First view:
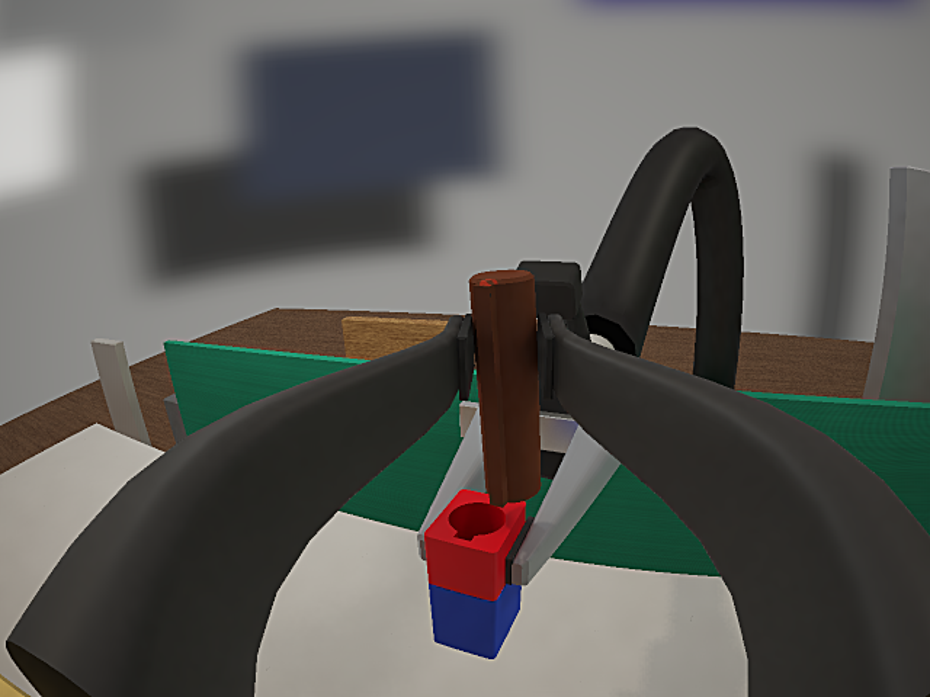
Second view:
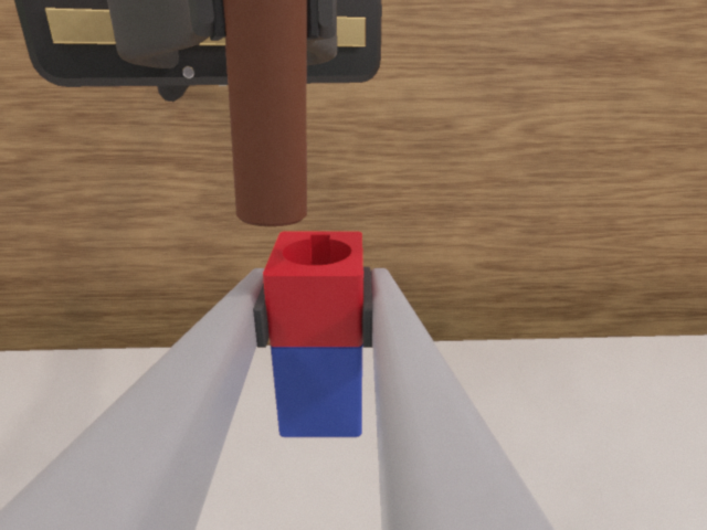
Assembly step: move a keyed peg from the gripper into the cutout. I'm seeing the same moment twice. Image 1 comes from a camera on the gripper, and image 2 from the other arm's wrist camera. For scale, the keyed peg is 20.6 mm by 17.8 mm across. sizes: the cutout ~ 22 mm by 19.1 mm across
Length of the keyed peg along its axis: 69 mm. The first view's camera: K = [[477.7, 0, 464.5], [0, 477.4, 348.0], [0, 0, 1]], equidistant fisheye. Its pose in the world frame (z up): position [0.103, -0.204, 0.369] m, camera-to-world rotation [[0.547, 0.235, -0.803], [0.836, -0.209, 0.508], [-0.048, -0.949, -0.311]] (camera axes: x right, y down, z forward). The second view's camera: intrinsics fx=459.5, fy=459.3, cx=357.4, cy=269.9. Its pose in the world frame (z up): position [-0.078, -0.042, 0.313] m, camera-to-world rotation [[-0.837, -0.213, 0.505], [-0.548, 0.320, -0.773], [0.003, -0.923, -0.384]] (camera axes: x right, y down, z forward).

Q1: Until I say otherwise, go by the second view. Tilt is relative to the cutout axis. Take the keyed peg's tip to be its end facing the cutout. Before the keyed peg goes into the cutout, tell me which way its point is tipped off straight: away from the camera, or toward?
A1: Toward
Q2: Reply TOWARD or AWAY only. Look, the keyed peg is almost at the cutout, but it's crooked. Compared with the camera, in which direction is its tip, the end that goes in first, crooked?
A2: TOWARD
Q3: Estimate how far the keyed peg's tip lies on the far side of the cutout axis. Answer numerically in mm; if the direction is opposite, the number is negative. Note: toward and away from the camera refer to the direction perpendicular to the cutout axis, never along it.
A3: -3.2
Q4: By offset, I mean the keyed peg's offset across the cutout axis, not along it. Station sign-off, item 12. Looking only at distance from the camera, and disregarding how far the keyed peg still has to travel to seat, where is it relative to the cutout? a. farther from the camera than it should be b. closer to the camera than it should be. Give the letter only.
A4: b
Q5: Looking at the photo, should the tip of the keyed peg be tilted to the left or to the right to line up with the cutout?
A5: To the right.
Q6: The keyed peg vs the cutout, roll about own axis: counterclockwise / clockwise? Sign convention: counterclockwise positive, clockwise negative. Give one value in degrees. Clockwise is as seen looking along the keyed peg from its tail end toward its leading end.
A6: -7
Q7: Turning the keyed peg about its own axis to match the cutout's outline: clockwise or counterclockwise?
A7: counterclockwise
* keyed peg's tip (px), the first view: (513, 488)
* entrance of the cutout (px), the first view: (477, 518)
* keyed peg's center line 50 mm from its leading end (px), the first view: (505, 339)
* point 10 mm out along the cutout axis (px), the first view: (476, 493)
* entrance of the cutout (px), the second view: (317, 251)
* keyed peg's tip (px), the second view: (272, 217)
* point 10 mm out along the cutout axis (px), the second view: (315, 216)
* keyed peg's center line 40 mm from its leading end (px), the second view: (266, 44)
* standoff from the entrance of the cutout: 11.3 mm
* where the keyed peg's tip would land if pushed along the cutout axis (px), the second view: (275, 258)
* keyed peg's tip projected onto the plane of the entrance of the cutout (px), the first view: (512, 516)
